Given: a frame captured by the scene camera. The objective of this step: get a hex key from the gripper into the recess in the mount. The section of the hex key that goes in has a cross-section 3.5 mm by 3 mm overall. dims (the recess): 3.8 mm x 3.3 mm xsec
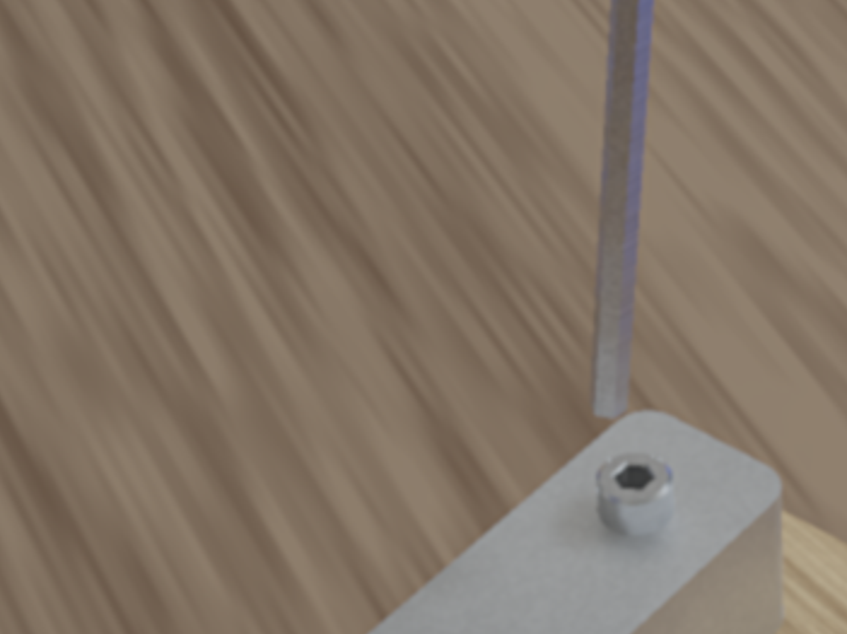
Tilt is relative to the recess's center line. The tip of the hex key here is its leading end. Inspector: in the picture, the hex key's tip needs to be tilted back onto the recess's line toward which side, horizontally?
Right
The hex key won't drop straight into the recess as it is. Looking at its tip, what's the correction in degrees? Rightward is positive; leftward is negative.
+5.8°
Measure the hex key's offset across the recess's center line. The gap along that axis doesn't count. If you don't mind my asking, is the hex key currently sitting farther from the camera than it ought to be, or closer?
closer
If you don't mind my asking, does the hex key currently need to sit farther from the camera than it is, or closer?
farther
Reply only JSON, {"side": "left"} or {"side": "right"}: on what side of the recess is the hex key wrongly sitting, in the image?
{"side": "left"}
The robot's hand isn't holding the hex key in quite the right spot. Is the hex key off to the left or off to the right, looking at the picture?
It's off to the left.
